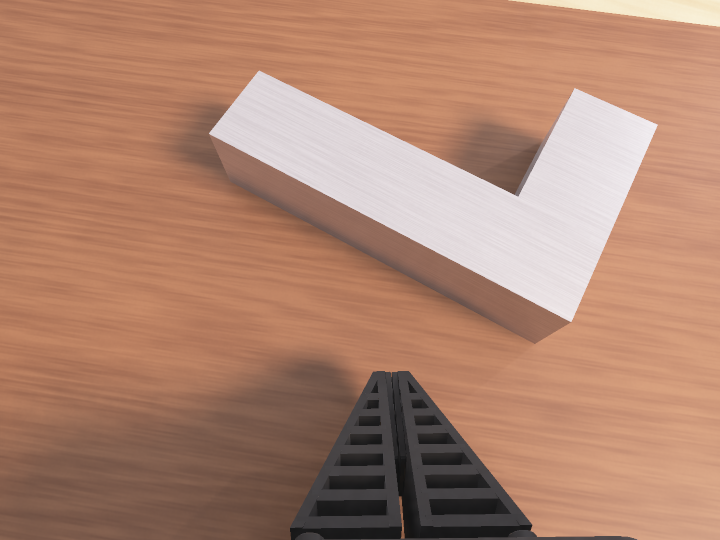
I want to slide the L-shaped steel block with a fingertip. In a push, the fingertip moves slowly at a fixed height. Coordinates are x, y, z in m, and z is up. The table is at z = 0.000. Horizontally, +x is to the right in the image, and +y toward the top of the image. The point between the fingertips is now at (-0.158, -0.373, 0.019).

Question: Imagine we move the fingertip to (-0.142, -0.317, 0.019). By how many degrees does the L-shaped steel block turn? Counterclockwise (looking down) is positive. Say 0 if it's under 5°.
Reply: 0
